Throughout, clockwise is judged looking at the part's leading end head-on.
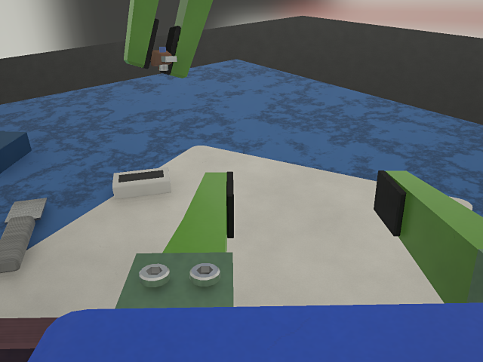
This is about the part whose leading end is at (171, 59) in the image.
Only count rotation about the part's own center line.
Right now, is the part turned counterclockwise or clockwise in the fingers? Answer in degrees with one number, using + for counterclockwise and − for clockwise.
17
